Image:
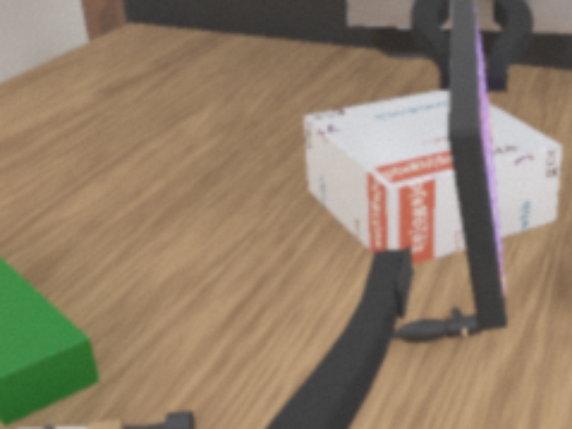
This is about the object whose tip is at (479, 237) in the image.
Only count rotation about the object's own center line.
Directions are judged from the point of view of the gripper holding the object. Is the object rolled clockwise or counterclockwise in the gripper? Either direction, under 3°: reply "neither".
clockwise

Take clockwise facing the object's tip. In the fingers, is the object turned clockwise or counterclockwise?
counterclockwise
